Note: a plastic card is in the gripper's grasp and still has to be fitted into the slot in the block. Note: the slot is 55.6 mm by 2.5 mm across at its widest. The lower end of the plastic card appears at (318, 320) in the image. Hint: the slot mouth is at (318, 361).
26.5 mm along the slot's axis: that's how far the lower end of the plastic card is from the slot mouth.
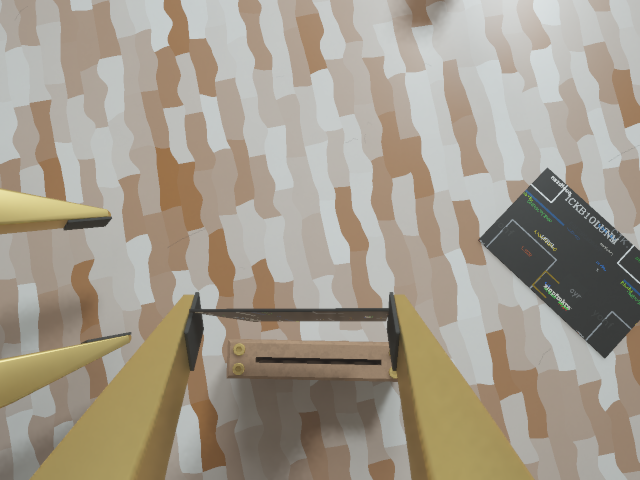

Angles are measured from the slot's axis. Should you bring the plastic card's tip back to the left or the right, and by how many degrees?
The left, 6°

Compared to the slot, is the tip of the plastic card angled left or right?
Right.

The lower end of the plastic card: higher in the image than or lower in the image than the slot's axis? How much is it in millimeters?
17 mm higher

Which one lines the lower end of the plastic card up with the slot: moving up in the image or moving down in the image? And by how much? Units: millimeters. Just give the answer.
17 mm down

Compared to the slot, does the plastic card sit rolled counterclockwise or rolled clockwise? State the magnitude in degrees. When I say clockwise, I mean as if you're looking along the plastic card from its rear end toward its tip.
1 deg counterclockwise

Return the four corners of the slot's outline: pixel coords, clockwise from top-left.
(255, 356), (381, 359), (381, 365), (255, 362)

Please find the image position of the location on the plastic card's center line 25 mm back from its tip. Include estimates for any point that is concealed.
(312, 318)

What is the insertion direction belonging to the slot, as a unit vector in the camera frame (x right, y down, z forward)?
[0.00, 0.15, 0.99]

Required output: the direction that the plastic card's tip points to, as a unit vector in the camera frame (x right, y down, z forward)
[0.10, 0.16, 0.98]

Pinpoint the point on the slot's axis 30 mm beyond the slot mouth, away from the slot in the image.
(318, 364)

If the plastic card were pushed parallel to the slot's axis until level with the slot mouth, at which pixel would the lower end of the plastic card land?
(319, 321)

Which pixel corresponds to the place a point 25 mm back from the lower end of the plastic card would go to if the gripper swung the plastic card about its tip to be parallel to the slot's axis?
(318, 318)
